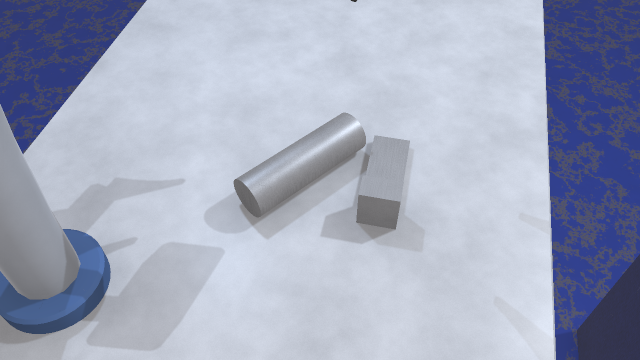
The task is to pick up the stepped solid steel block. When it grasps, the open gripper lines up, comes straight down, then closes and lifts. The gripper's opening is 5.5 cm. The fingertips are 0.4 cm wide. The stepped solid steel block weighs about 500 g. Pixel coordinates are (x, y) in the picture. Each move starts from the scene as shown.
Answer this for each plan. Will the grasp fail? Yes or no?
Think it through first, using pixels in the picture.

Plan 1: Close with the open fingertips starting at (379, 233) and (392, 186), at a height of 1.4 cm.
Way in: clear.
The fingers overlap it by 2.8 cm from their tips.
Width at the pads: 2.2 cm
Once gripped, the pads press on it about 5° from head-on.
Weight: about 500 g
Center of mass: (382, 187), 2.6 cm horizontally from the middle of where it's gripped
The pads can hold that.
Answer: No

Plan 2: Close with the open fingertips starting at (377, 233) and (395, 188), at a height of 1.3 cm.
Way in: clear.
The fingers overlap it by 2.8 cm from their tips.
Width at the pads: 2.3 cm
Once gripped, the pads press on it about 10° from head-on.
Weight: about 500 g
Center of mass: (382, 187), 2.7 cm horizontally from the middle of where it's gripped
The pads can hold that.
Answer: No

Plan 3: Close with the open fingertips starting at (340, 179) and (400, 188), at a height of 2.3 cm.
Way in: clear.
Between the pads: nothing. They close 0.4 cm to the side of it.
Answer: Yes

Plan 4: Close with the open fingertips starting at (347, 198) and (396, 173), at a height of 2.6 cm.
Way in: clear.
The fingers overlap it by 1.5 cm from their tips.
They meet a corner or a slope.
That's too steep for friction to hold.
Answer: Yes

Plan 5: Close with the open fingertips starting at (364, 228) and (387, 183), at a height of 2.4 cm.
Way in: clear.
The fingers overlap it by 1.8 cm from their tips.
Width at the pads: 2.3 cm
Once gripped, the pads press on it about 10° from head-on.
Weight: about 500 g
Center of mass: (382, 187), 2.5 cm horizontally from the middle of where it's gripped
The pads can hold that.
Answer: No
